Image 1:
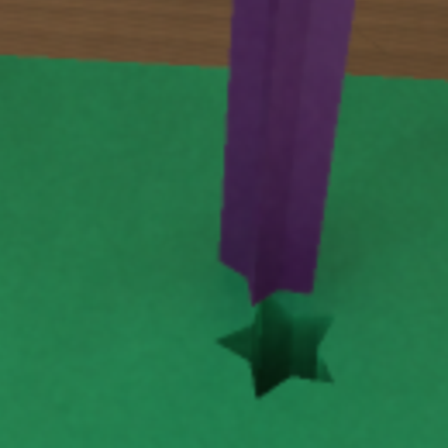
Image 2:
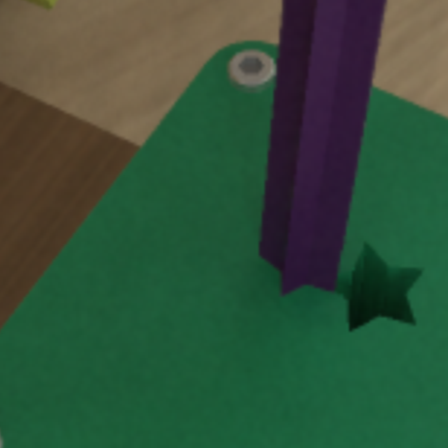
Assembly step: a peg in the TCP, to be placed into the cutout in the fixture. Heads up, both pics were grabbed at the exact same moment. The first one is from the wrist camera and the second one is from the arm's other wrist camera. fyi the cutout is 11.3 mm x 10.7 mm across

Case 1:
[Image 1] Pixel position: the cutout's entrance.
[280, 345]

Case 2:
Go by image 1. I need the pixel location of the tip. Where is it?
[270, 267]

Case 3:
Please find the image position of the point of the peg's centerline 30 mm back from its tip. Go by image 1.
[291, 67]

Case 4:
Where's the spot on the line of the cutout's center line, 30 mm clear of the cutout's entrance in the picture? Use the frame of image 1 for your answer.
[295, 139]

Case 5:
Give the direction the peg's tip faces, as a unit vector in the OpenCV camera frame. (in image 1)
[-0.01, 0.55, 0.84]

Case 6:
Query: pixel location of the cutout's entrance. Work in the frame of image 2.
[375, 289]

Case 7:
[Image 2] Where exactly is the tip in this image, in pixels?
[302, 265]

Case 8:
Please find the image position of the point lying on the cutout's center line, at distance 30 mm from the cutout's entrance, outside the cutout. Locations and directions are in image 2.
[397, 106]

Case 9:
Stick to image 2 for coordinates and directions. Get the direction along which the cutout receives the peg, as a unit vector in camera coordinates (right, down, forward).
[-0.02, 0.61, 0.79]

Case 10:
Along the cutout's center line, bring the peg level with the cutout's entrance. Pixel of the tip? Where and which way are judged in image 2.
[302, 266]

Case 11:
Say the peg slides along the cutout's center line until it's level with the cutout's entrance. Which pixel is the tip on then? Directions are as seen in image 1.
[270, 269]

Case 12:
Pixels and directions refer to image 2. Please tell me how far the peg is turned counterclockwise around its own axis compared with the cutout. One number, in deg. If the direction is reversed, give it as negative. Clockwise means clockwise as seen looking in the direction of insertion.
0

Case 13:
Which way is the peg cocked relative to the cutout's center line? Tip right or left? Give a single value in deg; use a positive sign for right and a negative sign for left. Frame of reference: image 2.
-3

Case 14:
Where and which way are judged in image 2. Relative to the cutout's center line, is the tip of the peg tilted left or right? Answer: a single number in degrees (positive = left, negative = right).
+3

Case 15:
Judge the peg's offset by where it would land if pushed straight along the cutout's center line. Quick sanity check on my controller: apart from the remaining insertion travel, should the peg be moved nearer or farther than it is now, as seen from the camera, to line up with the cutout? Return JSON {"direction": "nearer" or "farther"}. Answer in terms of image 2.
{"direction": "nearer"}
